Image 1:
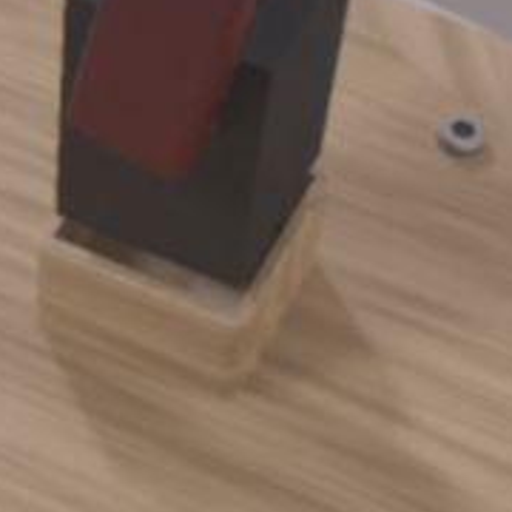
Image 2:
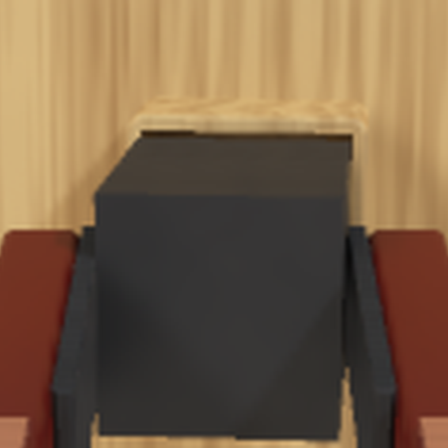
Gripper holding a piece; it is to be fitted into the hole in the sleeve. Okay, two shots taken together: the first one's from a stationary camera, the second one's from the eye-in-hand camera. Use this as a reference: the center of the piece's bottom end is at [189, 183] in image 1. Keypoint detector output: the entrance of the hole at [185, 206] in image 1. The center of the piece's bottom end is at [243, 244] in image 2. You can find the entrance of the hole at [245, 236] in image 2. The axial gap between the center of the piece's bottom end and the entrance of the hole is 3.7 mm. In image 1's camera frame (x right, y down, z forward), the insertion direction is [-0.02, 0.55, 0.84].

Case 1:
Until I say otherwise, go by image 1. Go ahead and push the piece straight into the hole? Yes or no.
Yes. It's lined up and straight, so push it straight in.
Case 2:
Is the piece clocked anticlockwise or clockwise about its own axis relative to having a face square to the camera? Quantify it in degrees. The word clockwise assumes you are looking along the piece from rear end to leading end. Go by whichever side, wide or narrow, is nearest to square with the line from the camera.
clockwise, 20°
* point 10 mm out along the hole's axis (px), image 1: [193, 143]
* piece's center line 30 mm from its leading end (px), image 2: [219, 313]
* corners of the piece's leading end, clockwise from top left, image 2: [137, 137], [350, 141], [346, 350], [138, 345]
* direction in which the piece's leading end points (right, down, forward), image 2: [0.08, -0.23, 0.97]
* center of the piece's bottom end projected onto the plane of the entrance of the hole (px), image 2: [245, 237]
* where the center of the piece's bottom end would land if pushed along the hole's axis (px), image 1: [186, 206]
